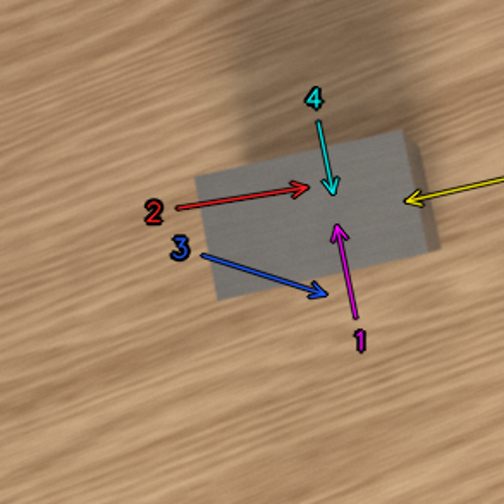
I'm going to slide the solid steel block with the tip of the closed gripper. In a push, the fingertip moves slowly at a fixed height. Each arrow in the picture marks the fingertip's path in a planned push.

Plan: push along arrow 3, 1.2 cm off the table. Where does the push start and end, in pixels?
From [202, 255] to [324, 294]

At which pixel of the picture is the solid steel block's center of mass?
[328, 216]

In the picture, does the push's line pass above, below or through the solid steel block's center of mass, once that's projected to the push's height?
Below it

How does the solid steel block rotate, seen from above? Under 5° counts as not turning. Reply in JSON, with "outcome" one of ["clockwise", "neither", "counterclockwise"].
{"outcome": "counterclockwise"}
